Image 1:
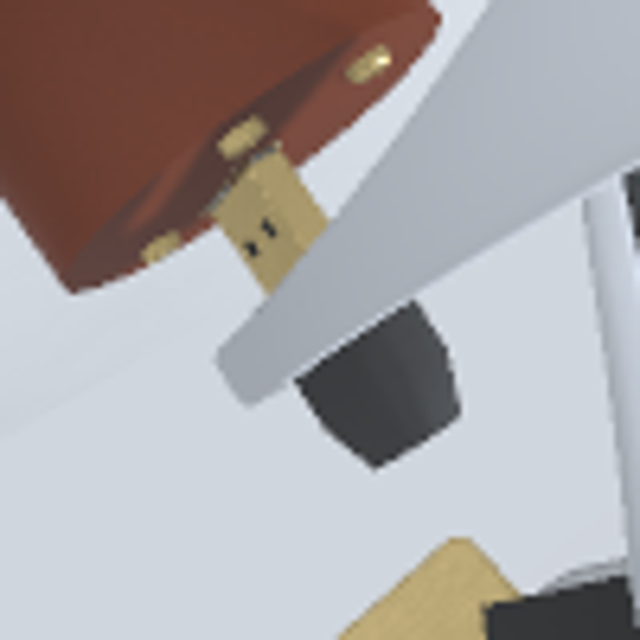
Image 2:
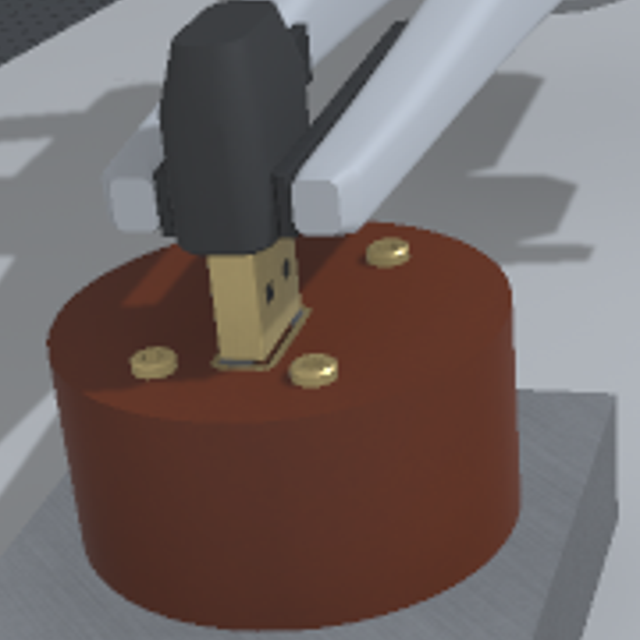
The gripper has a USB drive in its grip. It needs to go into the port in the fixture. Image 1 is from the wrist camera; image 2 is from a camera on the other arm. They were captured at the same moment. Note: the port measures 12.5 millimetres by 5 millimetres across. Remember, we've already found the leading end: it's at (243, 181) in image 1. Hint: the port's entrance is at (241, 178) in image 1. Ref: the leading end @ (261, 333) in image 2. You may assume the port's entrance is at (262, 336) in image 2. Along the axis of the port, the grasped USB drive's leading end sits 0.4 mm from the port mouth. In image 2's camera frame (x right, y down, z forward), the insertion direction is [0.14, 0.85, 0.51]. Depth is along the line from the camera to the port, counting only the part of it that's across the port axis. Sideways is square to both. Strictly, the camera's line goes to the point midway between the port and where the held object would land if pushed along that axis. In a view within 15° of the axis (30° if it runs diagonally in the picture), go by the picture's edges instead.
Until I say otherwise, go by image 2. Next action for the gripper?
It's lined up and straight, so guide it straight in.
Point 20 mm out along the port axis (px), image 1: (355, 346)
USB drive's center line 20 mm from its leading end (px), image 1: (357, 349)
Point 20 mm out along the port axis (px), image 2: (239, 141)
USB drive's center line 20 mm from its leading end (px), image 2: (238, 137)
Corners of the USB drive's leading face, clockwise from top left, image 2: (259, 306), (302, 307), (264, 362), (220, 360)
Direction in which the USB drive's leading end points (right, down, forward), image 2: [0.14, 0.85, 0.51]
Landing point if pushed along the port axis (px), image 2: (262, 336)
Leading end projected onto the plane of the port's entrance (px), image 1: (241, 178)
